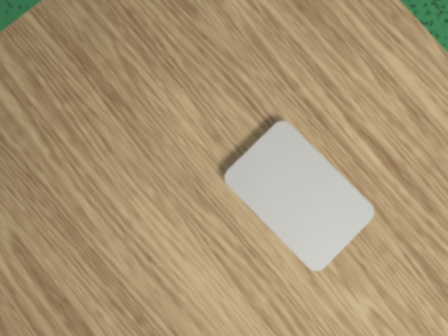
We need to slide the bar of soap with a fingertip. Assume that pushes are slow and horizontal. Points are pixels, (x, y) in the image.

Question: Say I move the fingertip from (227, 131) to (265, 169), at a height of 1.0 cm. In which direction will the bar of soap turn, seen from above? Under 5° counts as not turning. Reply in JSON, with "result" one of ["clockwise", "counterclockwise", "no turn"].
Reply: {"result": "no turn"}
